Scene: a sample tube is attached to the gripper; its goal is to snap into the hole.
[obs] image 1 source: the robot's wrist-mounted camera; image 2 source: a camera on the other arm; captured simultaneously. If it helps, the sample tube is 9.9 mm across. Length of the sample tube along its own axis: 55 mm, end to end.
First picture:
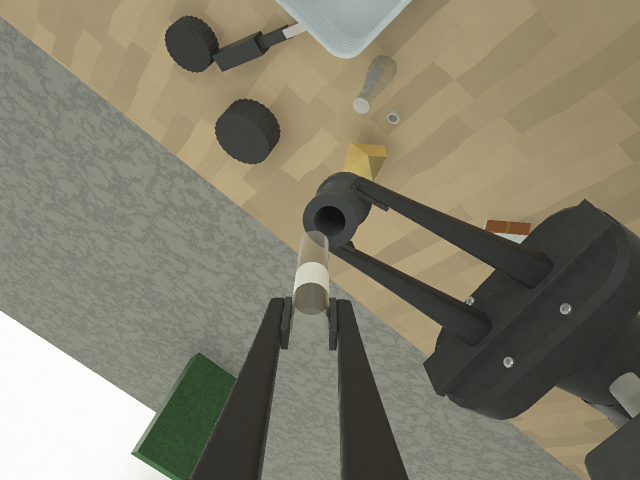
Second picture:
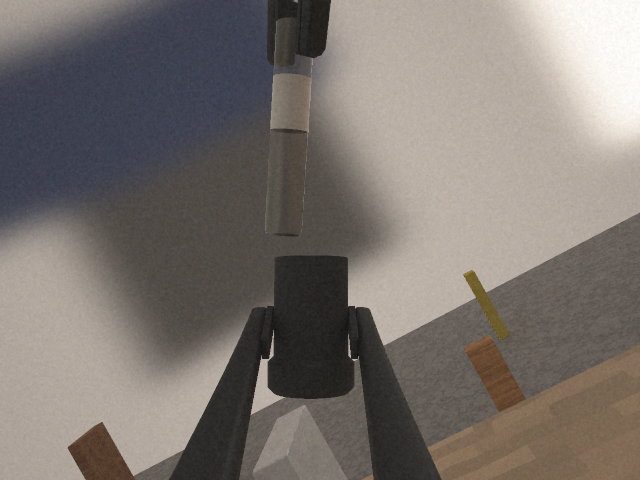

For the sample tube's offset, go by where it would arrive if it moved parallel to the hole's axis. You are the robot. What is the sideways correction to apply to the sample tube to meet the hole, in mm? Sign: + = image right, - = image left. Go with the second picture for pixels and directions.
+7.5 mm
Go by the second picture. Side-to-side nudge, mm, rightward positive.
7.5 mm
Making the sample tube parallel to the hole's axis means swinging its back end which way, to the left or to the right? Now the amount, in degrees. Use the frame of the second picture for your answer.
3° left
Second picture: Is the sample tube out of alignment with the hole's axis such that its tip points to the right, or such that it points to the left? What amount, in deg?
3° left
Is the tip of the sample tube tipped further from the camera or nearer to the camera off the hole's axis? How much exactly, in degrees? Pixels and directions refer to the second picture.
11° further
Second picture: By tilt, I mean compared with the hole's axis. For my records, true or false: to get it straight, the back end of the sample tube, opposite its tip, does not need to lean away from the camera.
False
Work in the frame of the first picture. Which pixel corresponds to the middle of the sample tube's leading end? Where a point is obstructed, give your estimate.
x=314, y=242
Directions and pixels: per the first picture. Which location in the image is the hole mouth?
x=329, y=221
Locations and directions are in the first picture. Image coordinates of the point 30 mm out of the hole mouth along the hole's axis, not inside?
x=310, y=249
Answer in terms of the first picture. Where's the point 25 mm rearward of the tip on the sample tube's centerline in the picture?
x=312, y=274
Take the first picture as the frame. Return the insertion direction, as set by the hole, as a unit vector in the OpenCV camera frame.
[0.21, -0.31, 0.93]
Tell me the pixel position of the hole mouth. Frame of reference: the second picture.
x=311, y=258
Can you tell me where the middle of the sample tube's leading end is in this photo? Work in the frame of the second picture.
x=283, y=234
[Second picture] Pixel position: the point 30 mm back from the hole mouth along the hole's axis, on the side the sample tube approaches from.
x=311, y=147
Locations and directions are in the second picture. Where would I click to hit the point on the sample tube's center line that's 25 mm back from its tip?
x=288, y=139
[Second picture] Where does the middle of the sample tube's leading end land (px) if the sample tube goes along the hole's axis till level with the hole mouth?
x=282, y=258
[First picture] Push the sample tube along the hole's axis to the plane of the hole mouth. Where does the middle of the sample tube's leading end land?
x=318, y=237
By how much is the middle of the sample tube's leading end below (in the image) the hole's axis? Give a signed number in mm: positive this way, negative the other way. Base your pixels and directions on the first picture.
6.2
